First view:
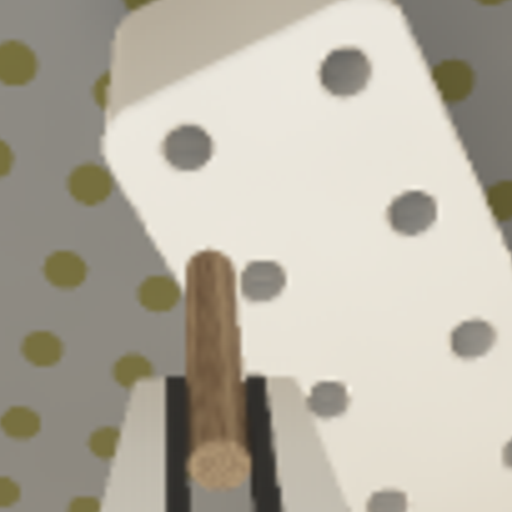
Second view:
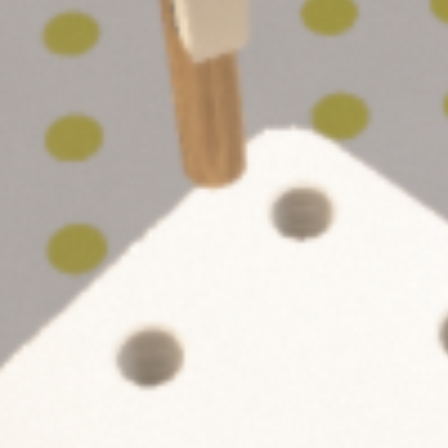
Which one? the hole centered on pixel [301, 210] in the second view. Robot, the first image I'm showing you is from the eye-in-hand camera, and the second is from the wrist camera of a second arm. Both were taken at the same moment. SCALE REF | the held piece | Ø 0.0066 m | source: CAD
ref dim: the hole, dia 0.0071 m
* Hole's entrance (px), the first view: (188,150)
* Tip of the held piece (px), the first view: (209,271)
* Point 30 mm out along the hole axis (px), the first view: (191,250)
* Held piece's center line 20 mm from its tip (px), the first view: (214,352)
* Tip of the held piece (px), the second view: (215,162)
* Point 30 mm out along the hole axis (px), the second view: (290,36)
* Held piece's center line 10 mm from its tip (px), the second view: (207,102)
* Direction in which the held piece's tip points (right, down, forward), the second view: [0.03, 0.53, 0.85]
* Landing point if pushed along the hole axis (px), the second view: (226,258)
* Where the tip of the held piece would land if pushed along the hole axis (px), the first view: (206,213)

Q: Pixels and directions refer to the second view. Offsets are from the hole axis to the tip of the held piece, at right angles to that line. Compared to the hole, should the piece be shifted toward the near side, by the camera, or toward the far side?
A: Toward the far side, 5.3 mm.

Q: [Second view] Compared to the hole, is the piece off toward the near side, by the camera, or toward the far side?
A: Toward the near side, 5.3 mm.

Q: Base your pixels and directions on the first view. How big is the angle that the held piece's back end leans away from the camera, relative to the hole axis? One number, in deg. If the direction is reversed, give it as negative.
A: 0.0
